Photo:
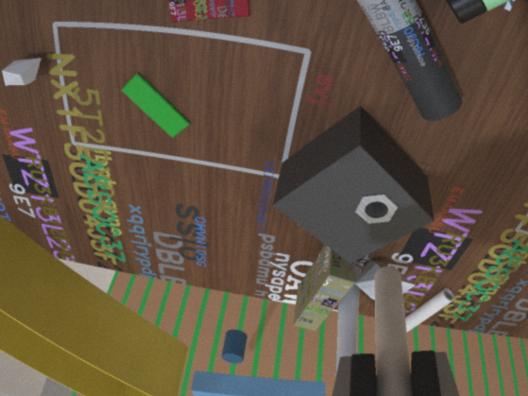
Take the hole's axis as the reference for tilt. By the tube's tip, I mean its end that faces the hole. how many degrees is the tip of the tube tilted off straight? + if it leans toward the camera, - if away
-16°
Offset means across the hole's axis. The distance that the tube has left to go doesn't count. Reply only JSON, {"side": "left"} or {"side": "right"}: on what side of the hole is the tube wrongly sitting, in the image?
{"side": "right"}
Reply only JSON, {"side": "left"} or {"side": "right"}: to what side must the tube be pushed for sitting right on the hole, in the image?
{"side": "left"}
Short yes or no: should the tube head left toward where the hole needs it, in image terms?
Yes
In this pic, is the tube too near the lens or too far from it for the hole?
Too near
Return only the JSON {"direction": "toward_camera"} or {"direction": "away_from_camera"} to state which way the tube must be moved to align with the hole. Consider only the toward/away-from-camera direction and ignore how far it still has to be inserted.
{"direction": "away_from_camera"}
